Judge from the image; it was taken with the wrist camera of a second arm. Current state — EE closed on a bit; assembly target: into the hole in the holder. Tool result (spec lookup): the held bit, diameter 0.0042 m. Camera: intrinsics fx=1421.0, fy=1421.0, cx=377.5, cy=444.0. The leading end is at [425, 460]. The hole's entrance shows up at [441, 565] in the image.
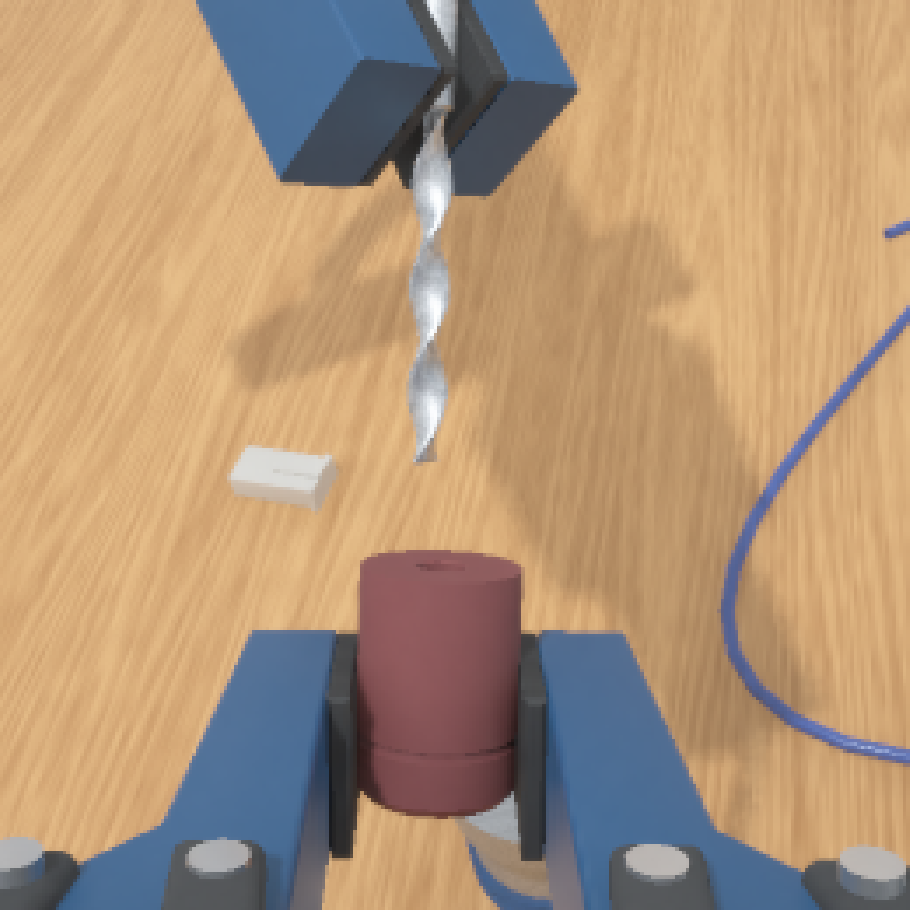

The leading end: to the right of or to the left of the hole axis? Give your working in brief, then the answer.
Leading end at [425, 460], hole at [441, 565]
Gap along the axis ≈ 10.4 mm
Pushed straight in, it lands at [422, 560]
Its miss has a component of 18.9 px left
Scale that way ≈ 9.72 px/mm
Offset = 18.9 / 9.72 = 1.9 mm
=> Left

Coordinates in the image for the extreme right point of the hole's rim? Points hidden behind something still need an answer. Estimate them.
[465, 566]

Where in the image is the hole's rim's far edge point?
[441, 560]

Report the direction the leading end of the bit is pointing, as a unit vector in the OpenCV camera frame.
[-0.02, 0.99, 0.12]

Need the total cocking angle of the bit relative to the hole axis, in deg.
0 degrees
